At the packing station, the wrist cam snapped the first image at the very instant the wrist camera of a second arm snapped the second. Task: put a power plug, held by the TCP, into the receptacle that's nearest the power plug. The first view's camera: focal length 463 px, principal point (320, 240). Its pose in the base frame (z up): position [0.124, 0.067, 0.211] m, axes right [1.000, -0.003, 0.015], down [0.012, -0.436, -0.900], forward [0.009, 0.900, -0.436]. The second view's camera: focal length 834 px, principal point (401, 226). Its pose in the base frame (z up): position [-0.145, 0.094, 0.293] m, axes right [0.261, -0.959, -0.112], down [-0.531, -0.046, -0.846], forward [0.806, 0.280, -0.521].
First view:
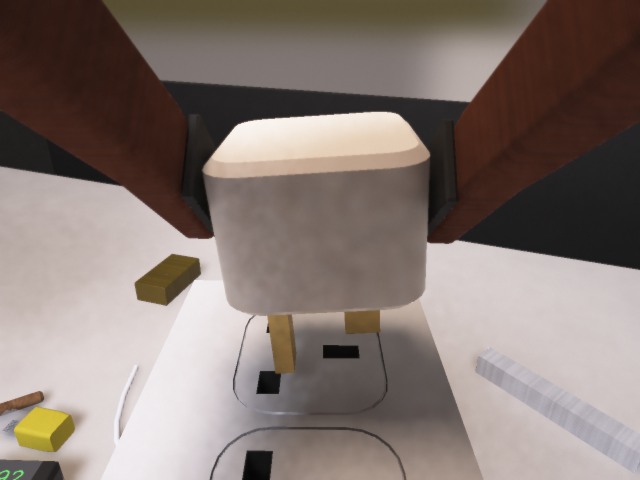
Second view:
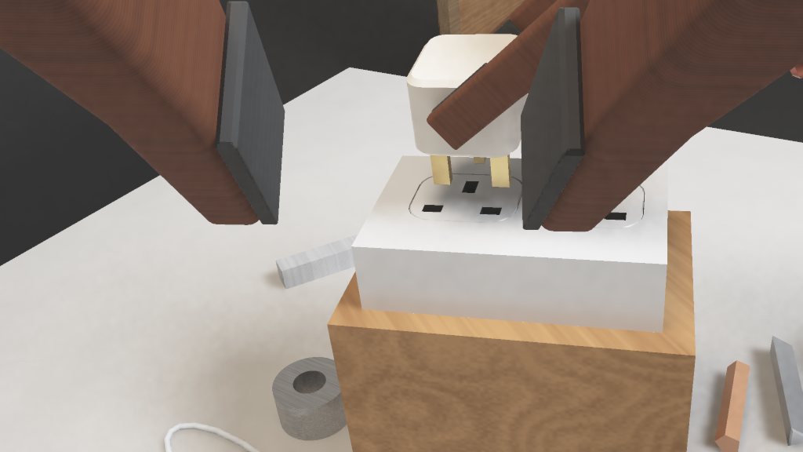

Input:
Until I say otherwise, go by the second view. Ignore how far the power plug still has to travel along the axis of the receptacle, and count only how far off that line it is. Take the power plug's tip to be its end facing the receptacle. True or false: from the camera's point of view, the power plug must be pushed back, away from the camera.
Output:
False

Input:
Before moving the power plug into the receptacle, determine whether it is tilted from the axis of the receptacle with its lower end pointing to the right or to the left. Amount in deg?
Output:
right, 1°

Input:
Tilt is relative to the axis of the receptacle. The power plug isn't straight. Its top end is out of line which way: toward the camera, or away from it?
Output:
toward

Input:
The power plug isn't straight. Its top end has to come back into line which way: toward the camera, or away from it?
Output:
away
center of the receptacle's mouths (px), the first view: (311, 351)
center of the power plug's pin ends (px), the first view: (330, 330)
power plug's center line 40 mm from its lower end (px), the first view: (318, 166)
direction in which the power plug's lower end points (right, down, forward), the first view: [0.07, 0.90, 0.44]
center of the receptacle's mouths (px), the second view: (466, 196)
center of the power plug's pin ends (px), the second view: (477, 169)
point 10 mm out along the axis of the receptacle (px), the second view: (464, 173)
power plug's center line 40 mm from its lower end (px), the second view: (468, 73)
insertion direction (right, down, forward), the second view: [0.11, 0.85, 0.52]
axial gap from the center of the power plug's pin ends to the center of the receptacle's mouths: 9.4 mm
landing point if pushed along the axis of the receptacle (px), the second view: (479, 191)
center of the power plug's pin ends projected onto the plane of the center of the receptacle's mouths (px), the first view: (329, 362)

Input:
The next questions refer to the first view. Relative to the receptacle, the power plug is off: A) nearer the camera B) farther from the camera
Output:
A

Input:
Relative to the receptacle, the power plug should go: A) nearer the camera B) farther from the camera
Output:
B
